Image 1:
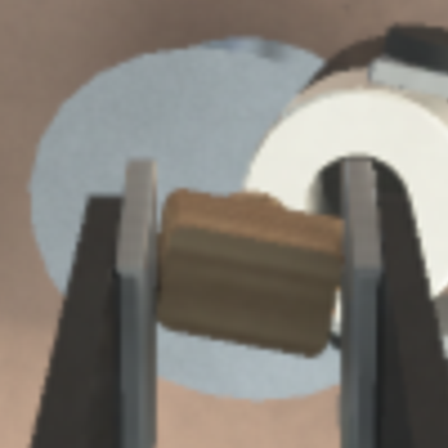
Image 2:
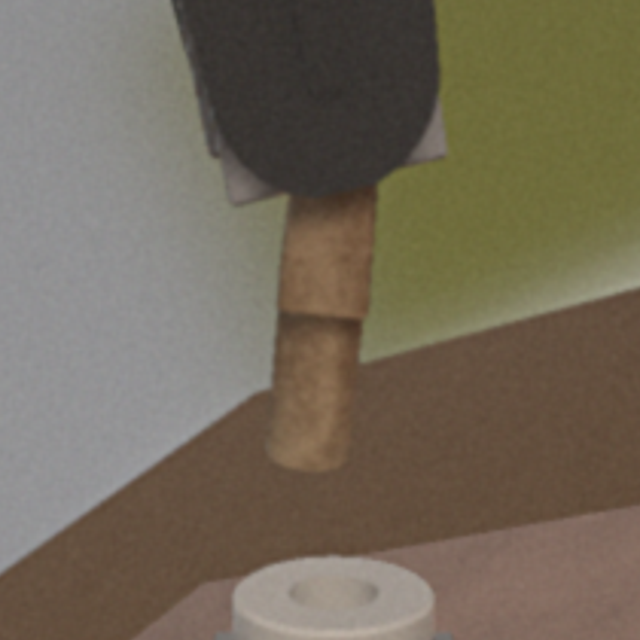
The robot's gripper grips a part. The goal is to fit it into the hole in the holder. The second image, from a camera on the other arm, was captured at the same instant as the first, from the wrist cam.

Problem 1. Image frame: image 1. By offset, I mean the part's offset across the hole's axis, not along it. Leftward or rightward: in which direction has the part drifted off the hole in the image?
Leftward
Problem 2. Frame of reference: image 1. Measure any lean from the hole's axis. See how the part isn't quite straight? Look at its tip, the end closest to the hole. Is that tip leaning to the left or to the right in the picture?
Left
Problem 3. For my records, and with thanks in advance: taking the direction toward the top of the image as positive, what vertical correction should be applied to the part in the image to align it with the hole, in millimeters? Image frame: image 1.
+1.1 mm
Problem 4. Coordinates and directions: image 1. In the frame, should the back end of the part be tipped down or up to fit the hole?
down
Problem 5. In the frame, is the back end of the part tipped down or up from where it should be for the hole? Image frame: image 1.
up
